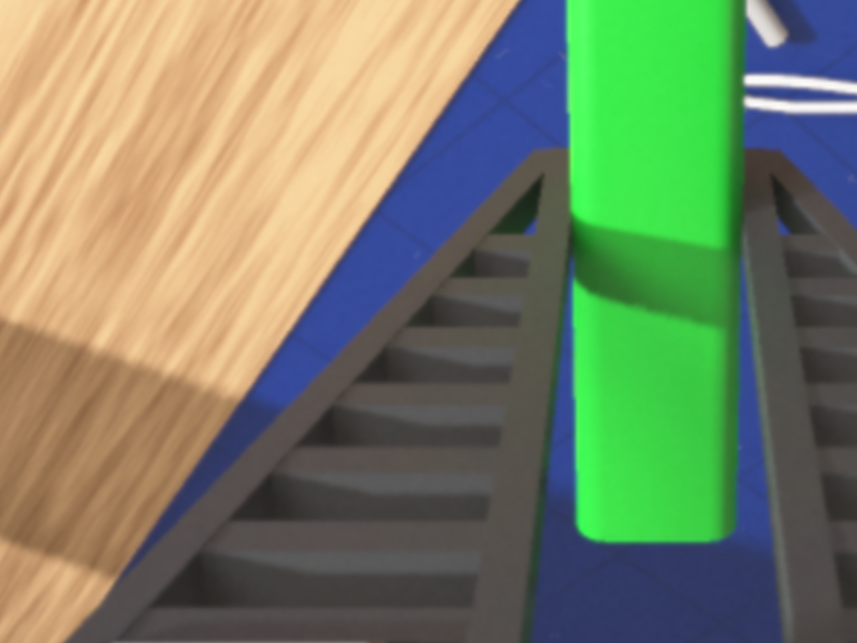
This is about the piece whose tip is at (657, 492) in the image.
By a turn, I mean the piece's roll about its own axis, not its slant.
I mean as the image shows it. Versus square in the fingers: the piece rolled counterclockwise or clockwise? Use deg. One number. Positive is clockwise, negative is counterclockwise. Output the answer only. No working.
0

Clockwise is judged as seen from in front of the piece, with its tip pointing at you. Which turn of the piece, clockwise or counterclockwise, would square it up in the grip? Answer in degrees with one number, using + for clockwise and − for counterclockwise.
0

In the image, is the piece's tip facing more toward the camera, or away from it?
Away
